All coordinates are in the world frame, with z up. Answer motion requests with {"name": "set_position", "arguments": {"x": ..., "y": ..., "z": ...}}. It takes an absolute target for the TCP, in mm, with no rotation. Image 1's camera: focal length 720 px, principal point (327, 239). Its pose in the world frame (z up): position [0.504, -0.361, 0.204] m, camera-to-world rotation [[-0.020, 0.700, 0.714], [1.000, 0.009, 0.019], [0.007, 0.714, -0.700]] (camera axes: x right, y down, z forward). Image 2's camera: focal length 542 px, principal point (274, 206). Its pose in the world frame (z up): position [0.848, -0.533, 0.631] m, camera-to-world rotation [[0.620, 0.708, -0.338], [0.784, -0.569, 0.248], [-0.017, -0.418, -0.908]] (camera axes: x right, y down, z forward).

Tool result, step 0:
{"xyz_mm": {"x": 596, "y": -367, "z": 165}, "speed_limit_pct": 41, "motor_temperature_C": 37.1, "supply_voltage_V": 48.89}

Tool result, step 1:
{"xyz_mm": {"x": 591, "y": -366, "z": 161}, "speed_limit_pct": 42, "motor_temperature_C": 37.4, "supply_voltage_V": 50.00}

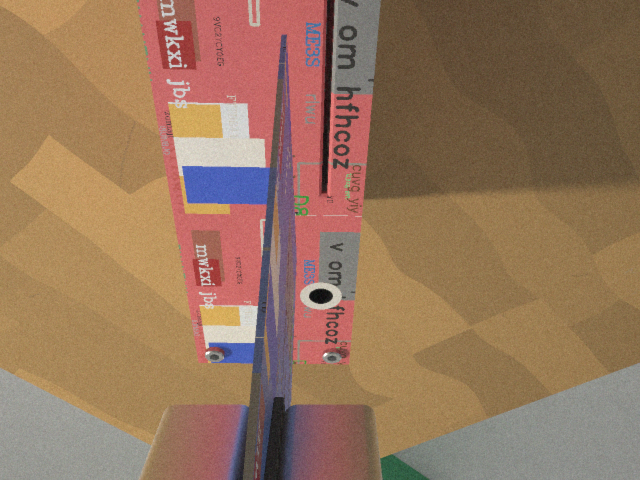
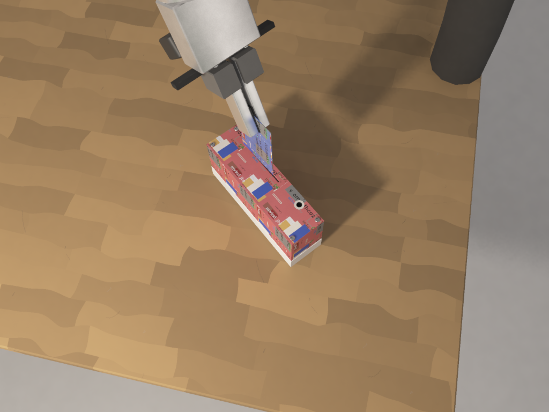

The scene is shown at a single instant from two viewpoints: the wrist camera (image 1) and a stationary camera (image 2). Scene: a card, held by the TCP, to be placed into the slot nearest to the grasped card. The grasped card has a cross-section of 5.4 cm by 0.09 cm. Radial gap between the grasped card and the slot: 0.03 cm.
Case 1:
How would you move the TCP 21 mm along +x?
{"name": "set_position", "arguments": {"x": 612, "y": -366, "z": 161}}

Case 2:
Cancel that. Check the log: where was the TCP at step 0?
{"x": 596, "y": -367, "z": 165}
